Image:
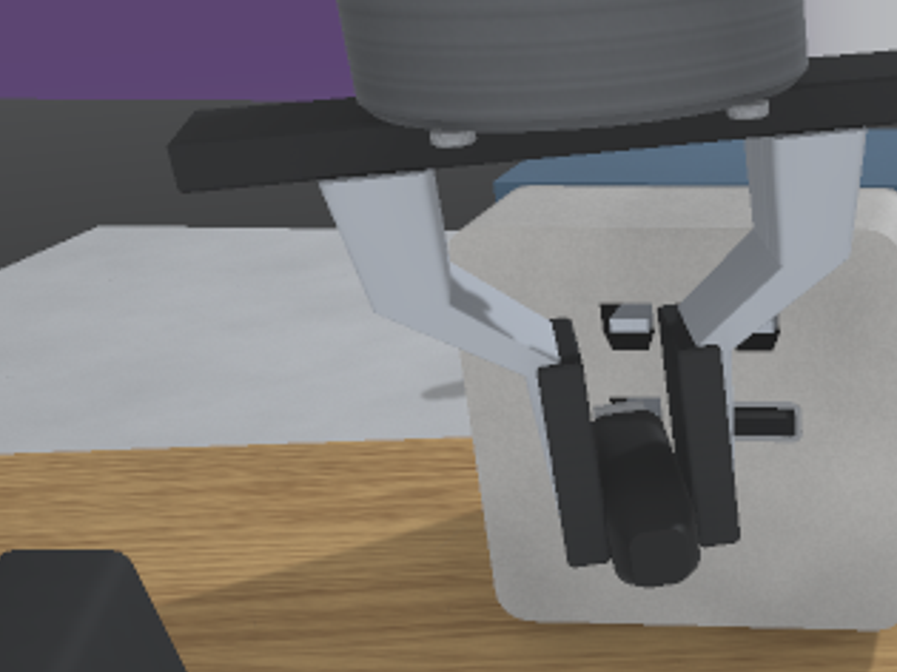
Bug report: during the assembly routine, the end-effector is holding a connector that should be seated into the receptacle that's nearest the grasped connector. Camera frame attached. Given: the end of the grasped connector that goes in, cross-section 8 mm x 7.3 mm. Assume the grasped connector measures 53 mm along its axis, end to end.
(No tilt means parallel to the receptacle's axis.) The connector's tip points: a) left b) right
a
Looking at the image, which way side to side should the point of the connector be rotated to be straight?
Right
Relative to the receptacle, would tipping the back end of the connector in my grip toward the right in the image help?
No
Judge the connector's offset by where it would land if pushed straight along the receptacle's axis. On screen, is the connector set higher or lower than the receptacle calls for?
higher
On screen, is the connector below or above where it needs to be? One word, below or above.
above
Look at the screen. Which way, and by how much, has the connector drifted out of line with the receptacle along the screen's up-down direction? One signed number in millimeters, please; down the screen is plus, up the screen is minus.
-4 mm
